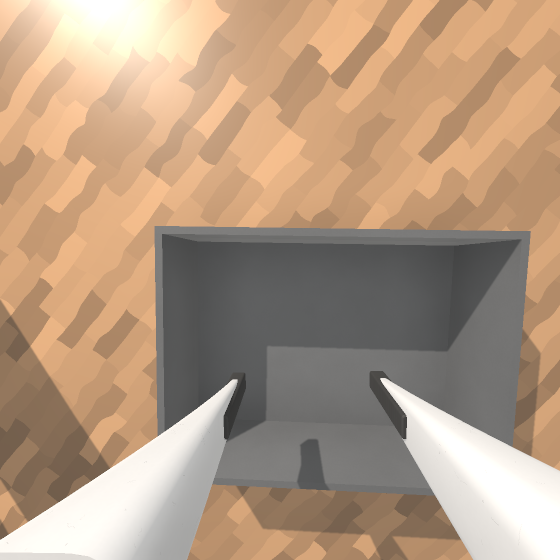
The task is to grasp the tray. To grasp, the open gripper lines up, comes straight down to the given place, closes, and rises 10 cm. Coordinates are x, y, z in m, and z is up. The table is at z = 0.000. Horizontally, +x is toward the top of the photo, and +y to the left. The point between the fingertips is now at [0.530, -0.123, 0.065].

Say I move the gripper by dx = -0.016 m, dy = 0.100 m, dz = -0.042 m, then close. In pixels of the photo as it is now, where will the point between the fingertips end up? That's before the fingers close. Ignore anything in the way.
[155, 373]

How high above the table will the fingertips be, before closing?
0.023 m

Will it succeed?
Yes

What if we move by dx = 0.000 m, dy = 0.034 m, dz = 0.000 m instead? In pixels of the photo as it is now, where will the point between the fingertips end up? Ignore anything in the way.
[239, 378]

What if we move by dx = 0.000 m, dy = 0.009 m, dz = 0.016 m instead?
[290, 395]

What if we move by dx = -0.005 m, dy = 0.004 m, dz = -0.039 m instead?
[296, 360]

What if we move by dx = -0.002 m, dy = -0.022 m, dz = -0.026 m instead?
[341, 363]

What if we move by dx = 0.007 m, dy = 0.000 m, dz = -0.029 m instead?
[304, 347]

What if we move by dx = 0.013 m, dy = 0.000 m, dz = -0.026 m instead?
[304, 339]

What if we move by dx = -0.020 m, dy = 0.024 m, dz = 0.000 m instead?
[260, 416]

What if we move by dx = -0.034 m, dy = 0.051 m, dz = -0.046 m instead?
[228, 396]
